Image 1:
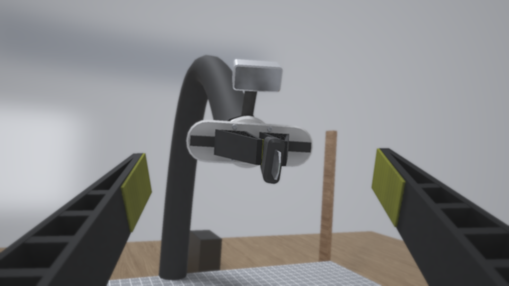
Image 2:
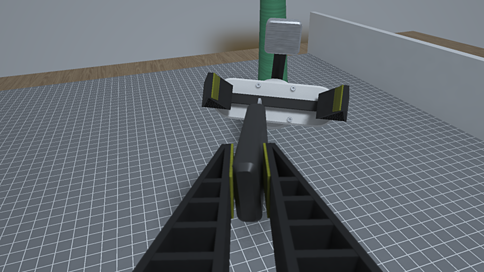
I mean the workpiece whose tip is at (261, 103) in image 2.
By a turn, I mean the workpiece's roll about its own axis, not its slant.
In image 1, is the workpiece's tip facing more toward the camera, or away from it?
Toward
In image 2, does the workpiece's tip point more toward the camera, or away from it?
Away
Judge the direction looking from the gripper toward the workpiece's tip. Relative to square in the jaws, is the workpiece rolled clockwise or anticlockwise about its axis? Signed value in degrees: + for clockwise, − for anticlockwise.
-5
